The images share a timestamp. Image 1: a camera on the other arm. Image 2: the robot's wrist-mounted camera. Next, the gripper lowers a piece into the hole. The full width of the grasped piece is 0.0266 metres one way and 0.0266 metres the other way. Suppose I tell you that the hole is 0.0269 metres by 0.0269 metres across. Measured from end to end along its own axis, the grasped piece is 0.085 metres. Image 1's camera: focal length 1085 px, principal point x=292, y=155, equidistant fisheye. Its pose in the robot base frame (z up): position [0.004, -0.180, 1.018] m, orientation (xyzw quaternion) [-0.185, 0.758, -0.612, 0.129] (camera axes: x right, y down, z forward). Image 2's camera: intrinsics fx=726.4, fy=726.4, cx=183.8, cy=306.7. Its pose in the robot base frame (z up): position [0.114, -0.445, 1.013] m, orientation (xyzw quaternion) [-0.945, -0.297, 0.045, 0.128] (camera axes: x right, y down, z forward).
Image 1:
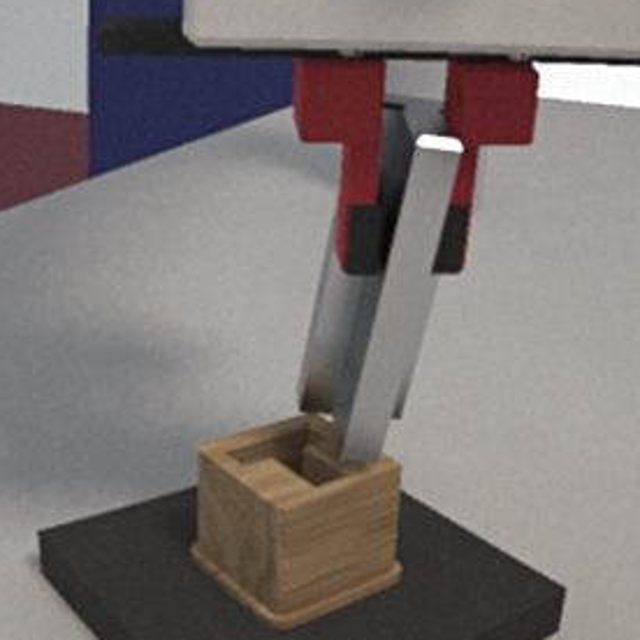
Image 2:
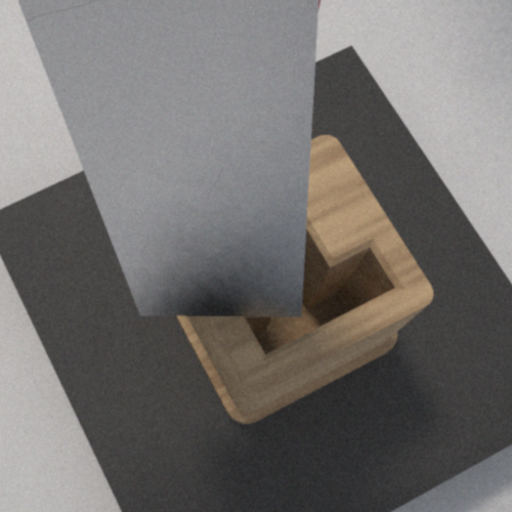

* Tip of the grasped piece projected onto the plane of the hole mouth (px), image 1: x=350, y=452
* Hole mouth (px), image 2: x=294, y=256
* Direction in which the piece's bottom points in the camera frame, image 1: [-0.17, 0.91, 0.39]
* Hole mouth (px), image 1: x=299, y=457

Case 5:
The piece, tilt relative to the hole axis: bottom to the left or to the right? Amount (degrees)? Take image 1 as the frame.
Left, 9°

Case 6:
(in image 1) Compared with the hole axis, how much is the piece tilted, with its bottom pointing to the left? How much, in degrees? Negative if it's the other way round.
9
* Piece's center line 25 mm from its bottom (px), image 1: x=372, y=349

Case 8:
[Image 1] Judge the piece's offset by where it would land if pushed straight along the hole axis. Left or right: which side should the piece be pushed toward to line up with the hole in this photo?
left

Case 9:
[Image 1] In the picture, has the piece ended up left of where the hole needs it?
No

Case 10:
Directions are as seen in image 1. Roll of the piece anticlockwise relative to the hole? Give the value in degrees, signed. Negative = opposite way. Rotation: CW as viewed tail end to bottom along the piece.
-30

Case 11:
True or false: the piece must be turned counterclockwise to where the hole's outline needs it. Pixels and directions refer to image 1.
True

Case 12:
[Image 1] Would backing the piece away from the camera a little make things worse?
Yes

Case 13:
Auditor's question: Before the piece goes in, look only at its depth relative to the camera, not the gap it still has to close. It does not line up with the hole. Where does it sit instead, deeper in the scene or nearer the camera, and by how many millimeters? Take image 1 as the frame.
Deeper in the scene, 3.9 mm

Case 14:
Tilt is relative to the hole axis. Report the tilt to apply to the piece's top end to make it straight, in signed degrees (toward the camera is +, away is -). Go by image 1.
-10°

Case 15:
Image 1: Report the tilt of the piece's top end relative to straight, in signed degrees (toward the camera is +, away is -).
+10°
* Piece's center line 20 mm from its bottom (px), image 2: x=214, y=181
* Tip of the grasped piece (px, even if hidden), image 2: x=223, y=251
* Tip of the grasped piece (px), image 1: x=351, y=431
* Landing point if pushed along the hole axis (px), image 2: x=222, y=262
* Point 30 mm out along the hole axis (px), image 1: x=303, y=347
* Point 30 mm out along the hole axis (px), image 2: x=323, y=185

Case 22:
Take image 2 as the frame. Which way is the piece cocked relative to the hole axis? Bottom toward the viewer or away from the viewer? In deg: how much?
Toward, 9°

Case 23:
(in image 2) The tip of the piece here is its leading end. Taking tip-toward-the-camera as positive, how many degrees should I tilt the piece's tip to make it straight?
-9 degrees
